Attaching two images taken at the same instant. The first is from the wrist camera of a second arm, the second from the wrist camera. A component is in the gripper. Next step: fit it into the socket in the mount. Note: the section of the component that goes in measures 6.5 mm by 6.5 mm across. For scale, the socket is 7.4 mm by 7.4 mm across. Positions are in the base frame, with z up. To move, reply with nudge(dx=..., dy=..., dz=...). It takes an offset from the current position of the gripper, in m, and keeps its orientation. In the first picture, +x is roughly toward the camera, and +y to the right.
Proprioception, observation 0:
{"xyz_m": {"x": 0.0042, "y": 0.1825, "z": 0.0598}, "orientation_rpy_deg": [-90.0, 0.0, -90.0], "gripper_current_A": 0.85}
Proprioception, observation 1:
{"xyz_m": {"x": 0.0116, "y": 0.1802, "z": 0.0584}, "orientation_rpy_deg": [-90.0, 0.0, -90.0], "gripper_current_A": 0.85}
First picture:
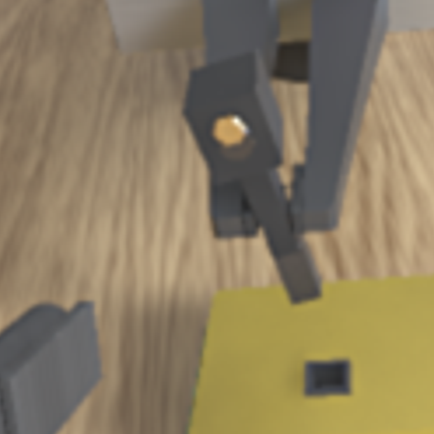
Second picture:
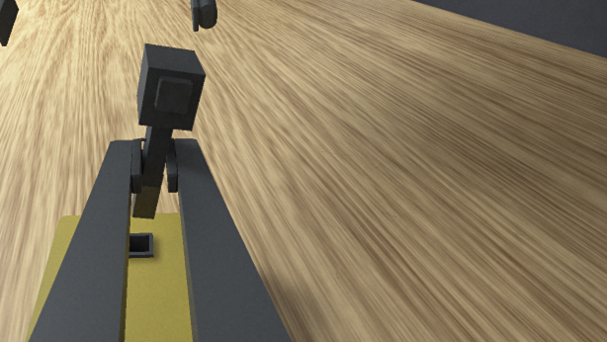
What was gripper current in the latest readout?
0.85 A
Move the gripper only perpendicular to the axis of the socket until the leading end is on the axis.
nudge(dx=0.0050, dy=0.0022, dz=0.0000)
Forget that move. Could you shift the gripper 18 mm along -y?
nudge(dx=0.0000, dy=-0.0180, dz=0.0000)
